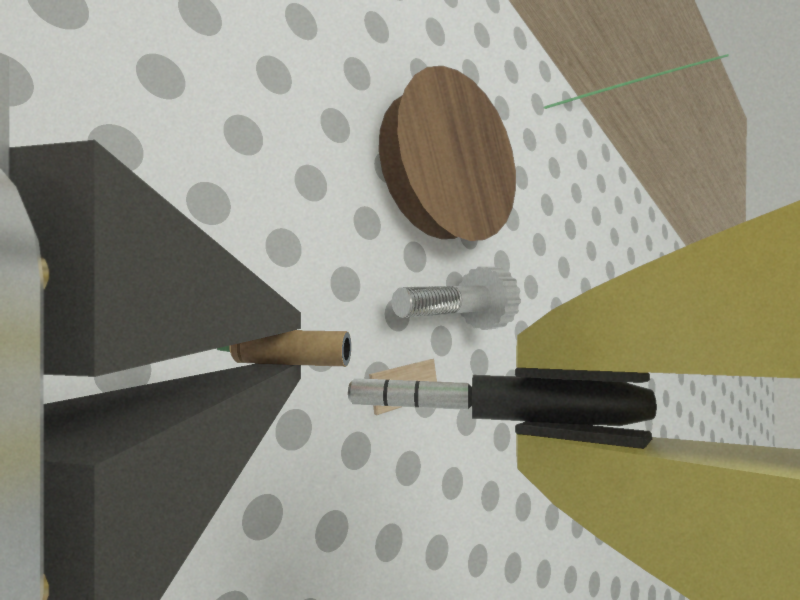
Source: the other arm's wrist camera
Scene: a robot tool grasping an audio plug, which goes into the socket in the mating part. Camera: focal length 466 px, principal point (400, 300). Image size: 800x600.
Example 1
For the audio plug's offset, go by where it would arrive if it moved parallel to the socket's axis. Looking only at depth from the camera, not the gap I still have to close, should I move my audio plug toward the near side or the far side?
Toward the far side.

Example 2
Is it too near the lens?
Yes

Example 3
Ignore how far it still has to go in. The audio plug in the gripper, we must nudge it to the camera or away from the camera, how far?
Away from the camera, 19 mm.

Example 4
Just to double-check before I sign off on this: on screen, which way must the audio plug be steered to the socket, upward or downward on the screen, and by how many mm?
Upward, 11 mm

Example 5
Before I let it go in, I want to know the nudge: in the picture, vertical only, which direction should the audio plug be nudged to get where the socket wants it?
Up
